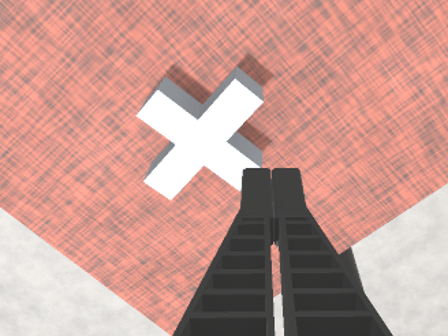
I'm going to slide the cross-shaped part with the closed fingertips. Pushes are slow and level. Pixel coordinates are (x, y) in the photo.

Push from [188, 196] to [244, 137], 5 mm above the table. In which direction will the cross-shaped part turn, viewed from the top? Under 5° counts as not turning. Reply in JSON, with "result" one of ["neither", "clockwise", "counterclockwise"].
{"result": "counterclockwise"}
